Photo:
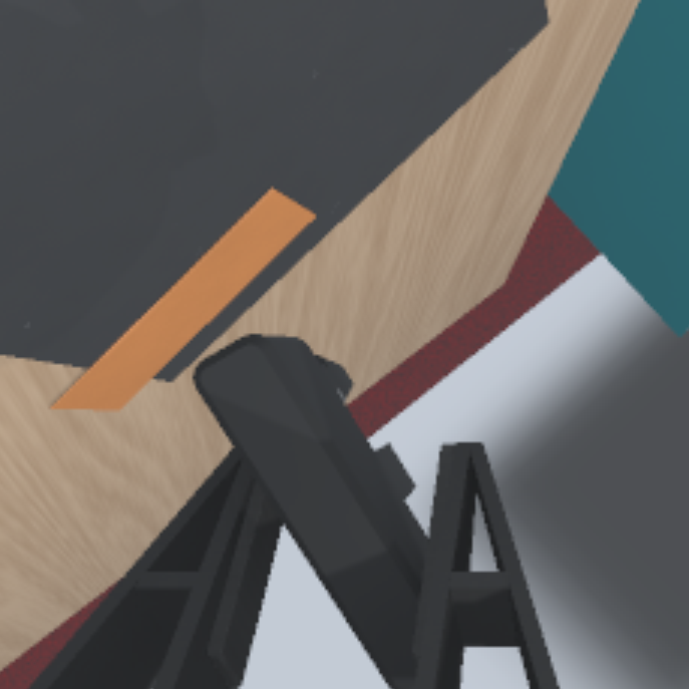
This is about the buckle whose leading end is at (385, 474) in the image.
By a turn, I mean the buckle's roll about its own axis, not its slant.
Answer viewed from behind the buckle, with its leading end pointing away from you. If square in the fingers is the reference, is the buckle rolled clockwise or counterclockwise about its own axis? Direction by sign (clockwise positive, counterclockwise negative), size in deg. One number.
-29.8
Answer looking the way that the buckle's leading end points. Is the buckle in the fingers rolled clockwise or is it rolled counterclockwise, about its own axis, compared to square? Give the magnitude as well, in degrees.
29.8 deg counterclockwise
